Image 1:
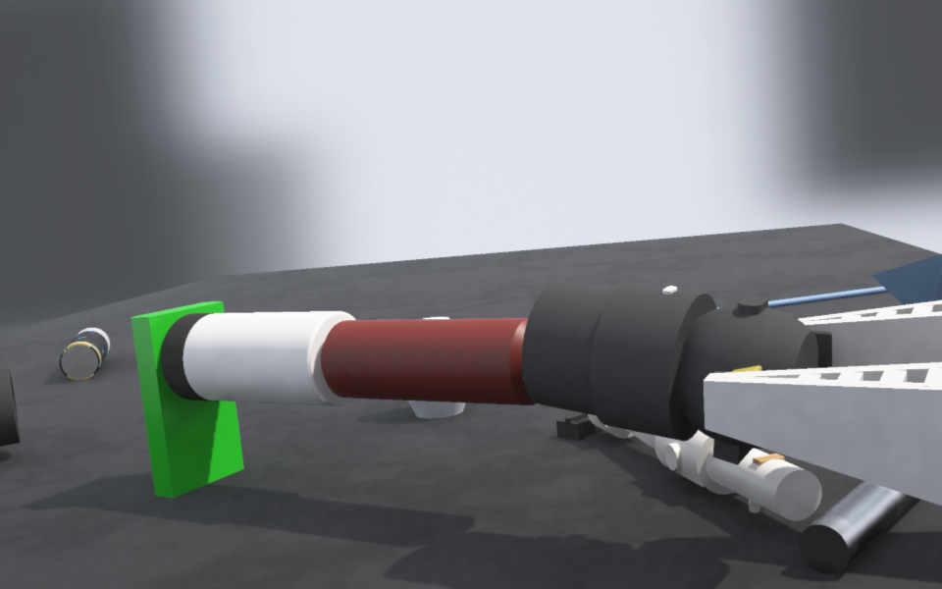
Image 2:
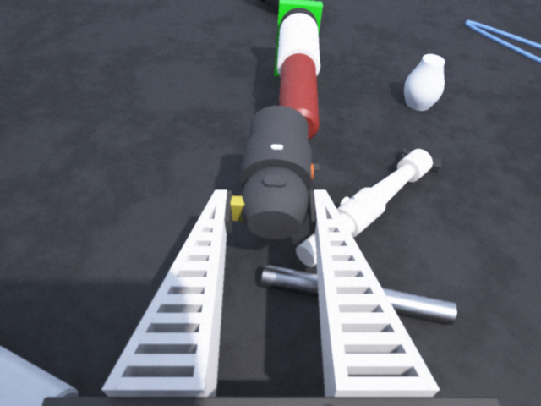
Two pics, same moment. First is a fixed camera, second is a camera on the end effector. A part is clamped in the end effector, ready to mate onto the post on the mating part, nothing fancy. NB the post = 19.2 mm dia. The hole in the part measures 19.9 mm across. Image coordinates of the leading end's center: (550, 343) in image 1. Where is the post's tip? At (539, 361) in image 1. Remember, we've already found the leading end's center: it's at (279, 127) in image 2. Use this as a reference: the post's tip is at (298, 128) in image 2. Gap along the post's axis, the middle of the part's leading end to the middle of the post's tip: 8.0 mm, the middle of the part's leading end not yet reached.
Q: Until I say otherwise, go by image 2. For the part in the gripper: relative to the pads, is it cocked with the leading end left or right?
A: Right
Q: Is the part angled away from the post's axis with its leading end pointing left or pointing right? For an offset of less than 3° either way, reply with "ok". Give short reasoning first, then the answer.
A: Leading end at (279, 127)
50 mm back along its center line: (273, 222)
If it were straight, that would be at (274, 210)
The difference has a component of 1.3 px left
At about 2.73 px/mm, that's 1.3 / 2.73 = 0.5 mm
Its tail end leans asin(0.5 / 50) = 1° that way, so its leading end points right
=> ok
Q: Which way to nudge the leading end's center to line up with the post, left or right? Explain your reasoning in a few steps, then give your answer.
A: Leading end at (279, 127), post at (298, 128)
Gap along the axis ≈ 8.0 mm
Pushed straight on, it lands at (279, 116)
Its miss has a component of 18.7 px left
Scale that way ≈ 2.18 px/mm
Offset = 18.7 / 2.18 = 8.6 mm
=> Right
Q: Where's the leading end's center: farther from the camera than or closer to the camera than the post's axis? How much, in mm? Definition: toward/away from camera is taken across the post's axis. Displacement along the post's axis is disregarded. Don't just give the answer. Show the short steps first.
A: Image 2: leading end at (279, 127), post at (298, 128)
Image 1: leading end at (550, 343), post at (539, 361)
Let g be the gap along the axis, d the offset away from image 2's camera, and s the offset to the right in image 2
s ≈ -8.6 mm
In image 2 it looks -0.7 mm out along the axis: 0.59 g + 0.8 d + 0.03 s = -0.7
In image 1 it looks 2.3 mm out along the axis: 0.88 g + 0.13 d + 0.46 s = 2.3
Solving: g = 8.1 mm, d = -6.5 mm
=> 6.5 mm closer
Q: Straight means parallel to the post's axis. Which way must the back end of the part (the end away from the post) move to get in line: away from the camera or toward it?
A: Toward it
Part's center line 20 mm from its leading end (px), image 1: (641, 358)
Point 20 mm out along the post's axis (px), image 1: (624, 363)
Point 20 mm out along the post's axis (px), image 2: (298, 156)
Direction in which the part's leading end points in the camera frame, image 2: [0.06, -0.82, 0.58]
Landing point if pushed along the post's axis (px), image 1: (516, 343)
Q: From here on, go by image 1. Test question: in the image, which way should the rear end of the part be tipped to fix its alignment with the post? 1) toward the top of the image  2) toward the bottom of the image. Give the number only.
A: 1
